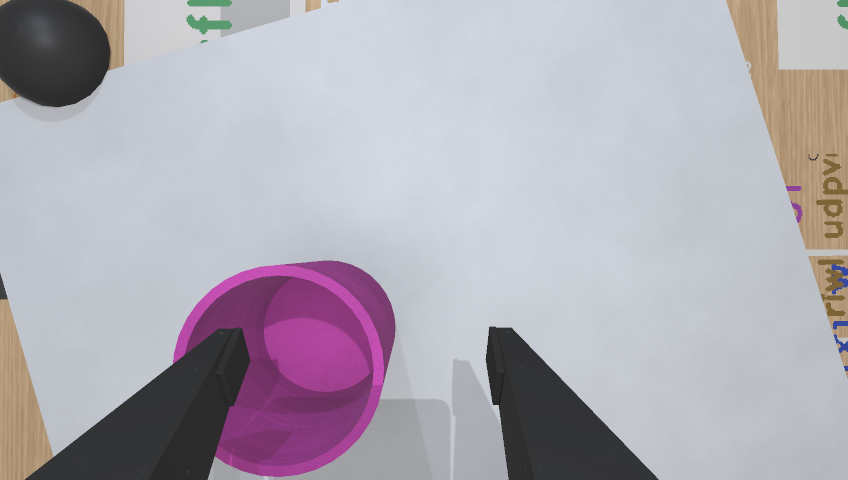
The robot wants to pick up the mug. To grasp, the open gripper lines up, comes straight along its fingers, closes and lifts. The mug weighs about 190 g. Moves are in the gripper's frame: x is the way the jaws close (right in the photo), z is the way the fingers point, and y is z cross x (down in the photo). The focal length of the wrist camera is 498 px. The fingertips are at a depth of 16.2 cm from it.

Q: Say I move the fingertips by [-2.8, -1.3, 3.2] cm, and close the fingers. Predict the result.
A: It slips out of the fingers as they lift.
